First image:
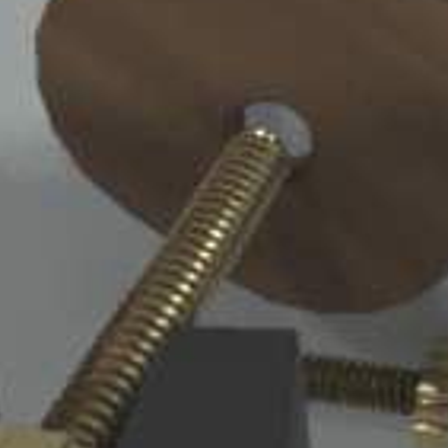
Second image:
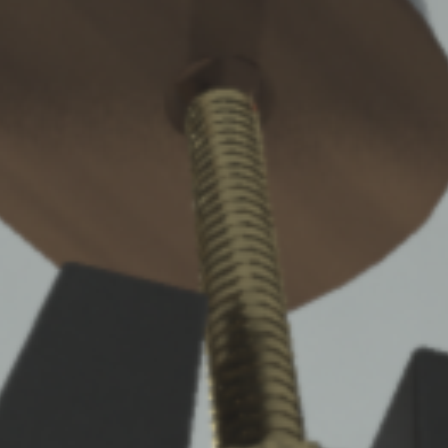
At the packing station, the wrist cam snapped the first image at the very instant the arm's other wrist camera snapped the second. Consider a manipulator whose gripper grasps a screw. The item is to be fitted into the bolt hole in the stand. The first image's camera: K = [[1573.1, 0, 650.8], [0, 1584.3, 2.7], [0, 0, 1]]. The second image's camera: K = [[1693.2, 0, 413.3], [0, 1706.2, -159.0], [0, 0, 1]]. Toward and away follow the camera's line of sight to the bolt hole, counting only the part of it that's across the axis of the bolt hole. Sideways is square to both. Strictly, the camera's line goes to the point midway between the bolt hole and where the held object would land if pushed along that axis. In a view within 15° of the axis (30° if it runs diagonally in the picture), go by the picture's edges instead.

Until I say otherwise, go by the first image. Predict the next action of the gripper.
It's lined up and straight, so slide it straight in.
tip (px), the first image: (261, 154)
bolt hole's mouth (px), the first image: (269, 142)
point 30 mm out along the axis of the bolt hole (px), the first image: (88, 406)
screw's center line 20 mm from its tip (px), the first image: (150, 328)
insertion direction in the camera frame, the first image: [0.15, -0.45, 0.88]
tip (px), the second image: (221, 115)
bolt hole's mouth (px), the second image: (220, 99)
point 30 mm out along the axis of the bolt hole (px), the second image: (254, 444)
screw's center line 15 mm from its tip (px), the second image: (239, 263)
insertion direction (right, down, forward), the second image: [-0.16, -0.48, 0.86]
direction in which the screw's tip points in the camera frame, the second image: [-0.17, -0.45, 0.88]
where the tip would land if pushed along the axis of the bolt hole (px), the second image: (220, 99)
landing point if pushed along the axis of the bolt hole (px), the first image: (269, 142)
